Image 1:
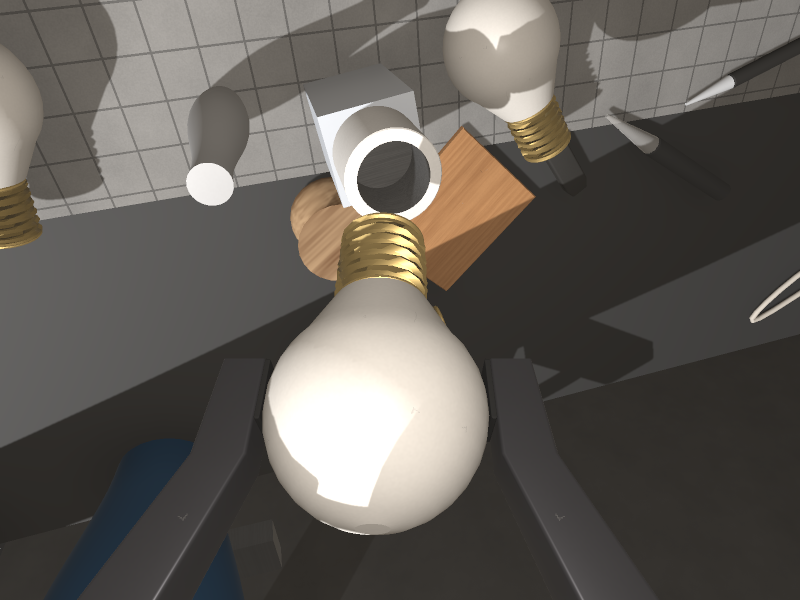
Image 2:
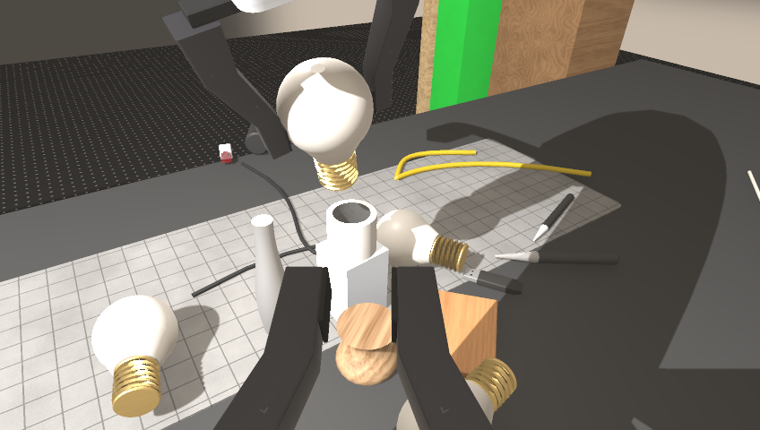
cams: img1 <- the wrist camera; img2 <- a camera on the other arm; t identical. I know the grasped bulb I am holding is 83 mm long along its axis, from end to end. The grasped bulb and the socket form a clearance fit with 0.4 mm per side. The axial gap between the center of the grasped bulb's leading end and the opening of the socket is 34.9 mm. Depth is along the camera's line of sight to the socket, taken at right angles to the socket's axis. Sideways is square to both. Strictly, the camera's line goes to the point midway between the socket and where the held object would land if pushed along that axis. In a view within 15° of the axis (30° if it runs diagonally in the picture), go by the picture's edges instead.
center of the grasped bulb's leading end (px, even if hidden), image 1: (383,242)
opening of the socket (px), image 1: (394,178)
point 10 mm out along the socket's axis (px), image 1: (401,189)
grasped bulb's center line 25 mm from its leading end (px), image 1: (380,306)
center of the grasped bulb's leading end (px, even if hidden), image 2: (338,176)
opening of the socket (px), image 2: (351,212)
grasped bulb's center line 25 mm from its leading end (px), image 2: (333,149)
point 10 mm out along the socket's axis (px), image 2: (351,200)
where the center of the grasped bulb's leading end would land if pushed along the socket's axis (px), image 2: (339,221)
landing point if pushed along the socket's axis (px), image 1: (362,198)
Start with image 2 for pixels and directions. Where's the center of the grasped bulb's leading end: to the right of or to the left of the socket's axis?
left
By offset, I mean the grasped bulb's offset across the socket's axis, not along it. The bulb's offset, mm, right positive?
-8 mm
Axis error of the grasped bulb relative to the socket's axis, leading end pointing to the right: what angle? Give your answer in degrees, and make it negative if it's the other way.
6
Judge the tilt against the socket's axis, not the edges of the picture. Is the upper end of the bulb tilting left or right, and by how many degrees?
Left, 6 degrees
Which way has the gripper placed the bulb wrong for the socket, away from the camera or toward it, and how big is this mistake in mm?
Toward the camera, 10 mm.
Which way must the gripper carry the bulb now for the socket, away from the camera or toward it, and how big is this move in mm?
Away from the camera, 10 mm.
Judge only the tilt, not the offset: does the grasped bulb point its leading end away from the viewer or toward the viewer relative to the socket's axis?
away
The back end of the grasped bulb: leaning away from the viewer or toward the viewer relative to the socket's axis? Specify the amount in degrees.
toward, 21°
